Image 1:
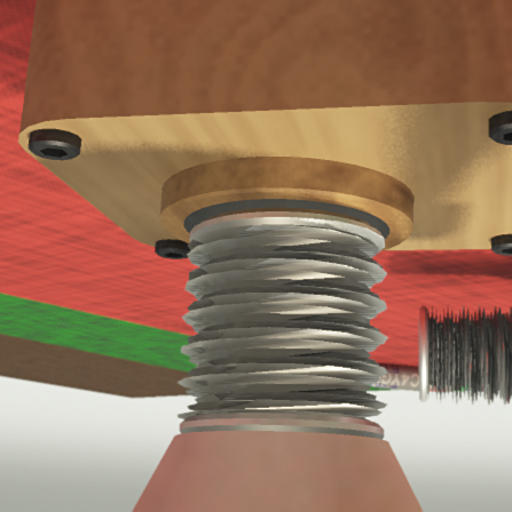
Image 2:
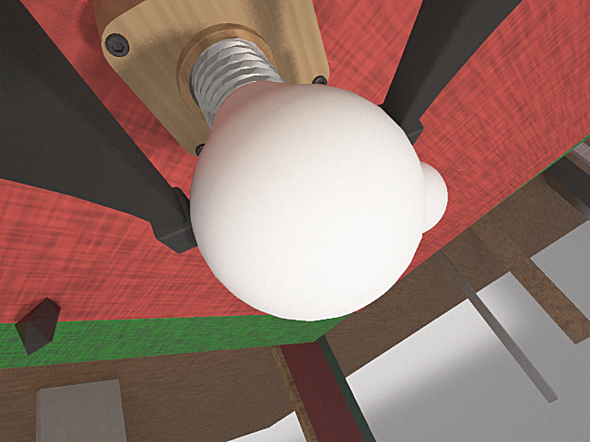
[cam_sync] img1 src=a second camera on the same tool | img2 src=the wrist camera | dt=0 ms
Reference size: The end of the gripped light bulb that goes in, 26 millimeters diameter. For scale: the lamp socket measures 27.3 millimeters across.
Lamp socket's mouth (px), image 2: (231, 82)
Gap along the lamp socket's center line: 1.3 mm
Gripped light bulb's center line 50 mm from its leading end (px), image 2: (293, 182)
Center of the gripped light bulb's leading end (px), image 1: (286, 233)
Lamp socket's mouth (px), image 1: (286, 229)
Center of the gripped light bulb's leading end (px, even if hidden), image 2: (230, 76)
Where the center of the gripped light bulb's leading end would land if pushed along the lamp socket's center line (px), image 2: (228, 74)
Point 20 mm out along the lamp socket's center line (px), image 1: (280, 382)

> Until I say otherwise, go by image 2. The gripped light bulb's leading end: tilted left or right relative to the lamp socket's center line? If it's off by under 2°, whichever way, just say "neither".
neither
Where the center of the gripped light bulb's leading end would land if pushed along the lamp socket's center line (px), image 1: (287, 224)
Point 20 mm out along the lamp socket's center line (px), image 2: (251, 117)

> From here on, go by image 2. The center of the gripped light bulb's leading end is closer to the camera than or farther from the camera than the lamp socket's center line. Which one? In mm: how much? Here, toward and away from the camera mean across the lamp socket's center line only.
Closer, 2.7 mm
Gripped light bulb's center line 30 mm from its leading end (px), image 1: (280, 474)
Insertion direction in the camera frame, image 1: [0.04, -0.95, 0.31]
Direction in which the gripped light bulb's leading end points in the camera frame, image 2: [-0.41, -0.74, 0.54]

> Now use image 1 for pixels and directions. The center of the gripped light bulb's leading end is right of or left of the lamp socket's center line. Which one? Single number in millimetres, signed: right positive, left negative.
0.1
